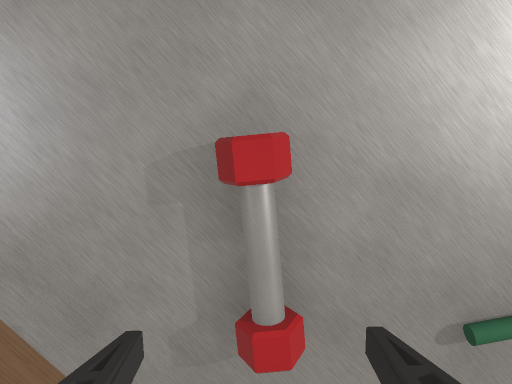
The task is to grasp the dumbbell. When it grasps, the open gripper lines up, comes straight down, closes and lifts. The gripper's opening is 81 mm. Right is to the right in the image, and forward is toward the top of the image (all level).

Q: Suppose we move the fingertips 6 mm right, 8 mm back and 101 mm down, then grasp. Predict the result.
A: The fingers miss it, and close on air.

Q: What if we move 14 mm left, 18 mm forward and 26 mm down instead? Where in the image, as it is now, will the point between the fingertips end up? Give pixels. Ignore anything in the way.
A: (221, 267)
